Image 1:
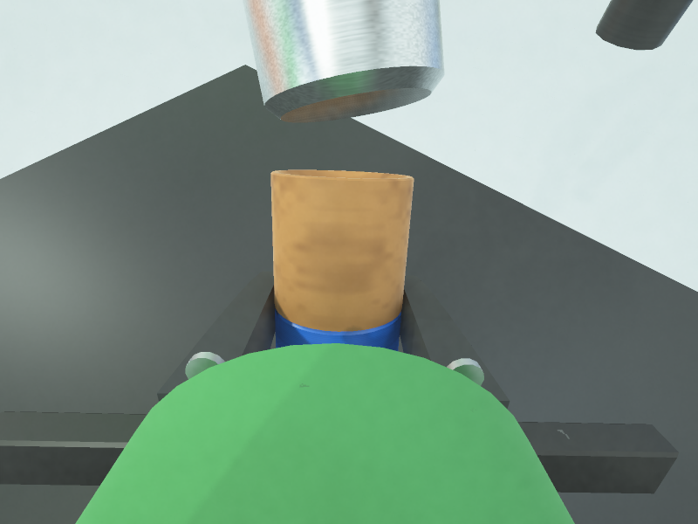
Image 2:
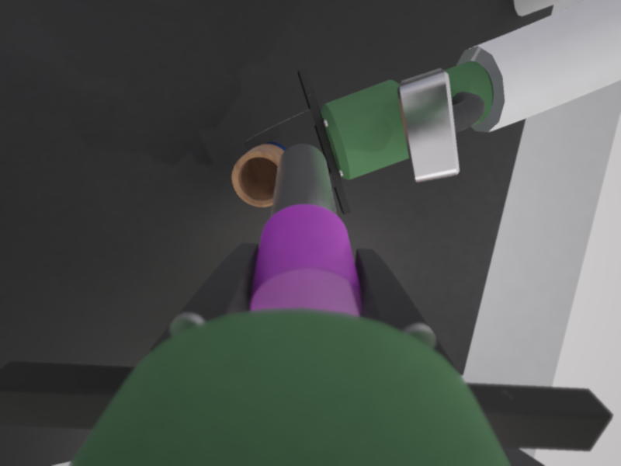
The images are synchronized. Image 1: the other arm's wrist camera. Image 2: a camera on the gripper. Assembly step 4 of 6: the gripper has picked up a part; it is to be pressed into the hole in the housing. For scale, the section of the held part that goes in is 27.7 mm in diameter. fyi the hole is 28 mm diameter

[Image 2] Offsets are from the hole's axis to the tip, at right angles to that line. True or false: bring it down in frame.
True
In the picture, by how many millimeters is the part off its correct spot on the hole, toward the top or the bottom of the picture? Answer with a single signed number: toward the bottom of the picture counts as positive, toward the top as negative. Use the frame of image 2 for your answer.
-11 mm
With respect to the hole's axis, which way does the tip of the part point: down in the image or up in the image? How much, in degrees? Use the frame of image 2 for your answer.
up, 11°
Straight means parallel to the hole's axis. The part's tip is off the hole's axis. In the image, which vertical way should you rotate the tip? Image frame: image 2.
Down
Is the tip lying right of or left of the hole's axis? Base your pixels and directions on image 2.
right
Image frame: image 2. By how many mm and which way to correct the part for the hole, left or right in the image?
27 mm left
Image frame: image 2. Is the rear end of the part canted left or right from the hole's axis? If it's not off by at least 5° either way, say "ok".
ok
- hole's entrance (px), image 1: (342, 173)
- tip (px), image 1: (355, 107)
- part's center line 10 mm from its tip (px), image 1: (345, 36)
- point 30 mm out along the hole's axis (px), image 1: (347, 35)
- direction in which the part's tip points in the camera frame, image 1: [0.15, 0.95, 0.28]
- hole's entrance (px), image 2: (259, 180)
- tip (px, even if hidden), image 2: (302, 166)
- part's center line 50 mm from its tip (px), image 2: (303, 210)
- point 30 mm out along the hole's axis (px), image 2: (250, 194)
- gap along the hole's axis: 0.012 m
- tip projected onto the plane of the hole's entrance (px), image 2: (303, 162)
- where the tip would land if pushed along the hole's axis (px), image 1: (352, 183)
